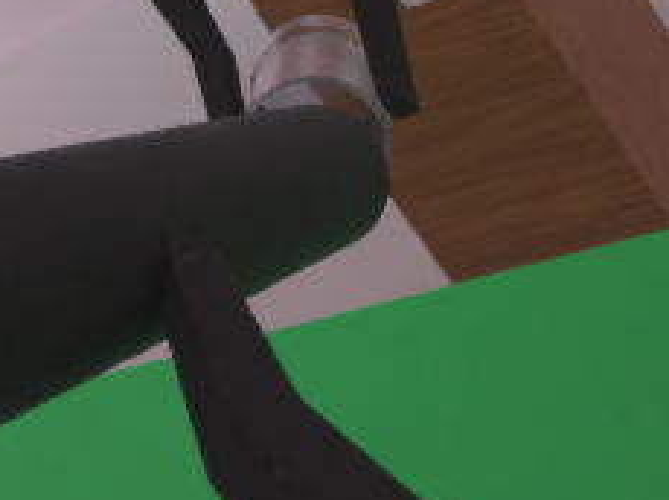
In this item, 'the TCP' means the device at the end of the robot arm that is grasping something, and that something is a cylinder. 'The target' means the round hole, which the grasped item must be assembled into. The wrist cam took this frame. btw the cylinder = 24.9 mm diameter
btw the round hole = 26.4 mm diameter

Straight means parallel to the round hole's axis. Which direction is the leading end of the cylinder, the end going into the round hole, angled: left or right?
right

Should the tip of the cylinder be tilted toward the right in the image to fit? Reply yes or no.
no

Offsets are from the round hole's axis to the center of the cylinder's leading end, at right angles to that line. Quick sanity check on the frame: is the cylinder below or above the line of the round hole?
Above

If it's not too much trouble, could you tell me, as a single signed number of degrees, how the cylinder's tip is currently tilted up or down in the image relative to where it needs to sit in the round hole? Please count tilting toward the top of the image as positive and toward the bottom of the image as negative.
-7.5°

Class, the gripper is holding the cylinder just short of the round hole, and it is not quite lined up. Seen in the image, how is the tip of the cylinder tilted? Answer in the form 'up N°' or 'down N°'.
down 7.5°
